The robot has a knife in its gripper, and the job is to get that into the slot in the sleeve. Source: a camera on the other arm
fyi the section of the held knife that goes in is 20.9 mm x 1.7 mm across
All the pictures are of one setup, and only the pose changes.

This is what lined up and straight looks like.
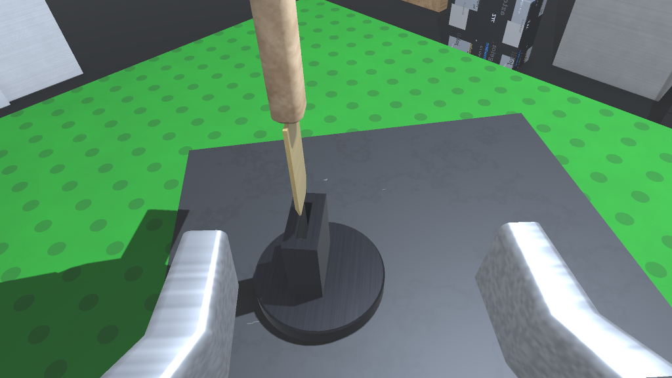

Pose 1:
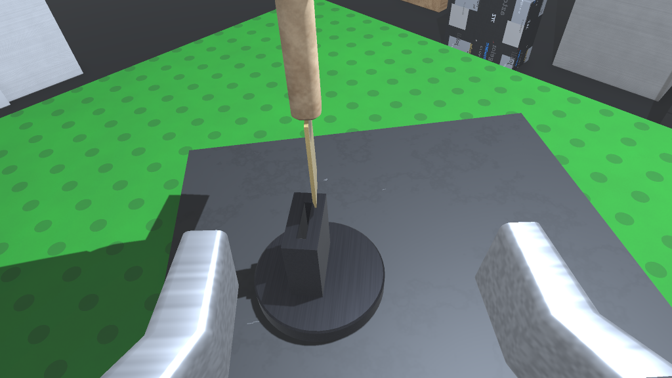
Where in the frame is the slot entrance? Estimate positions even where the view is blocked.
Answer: (304, 219)

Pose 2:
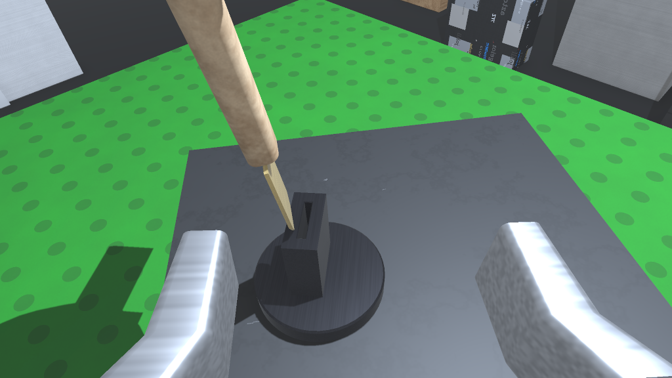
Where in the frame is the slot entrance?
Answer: (304, 219)
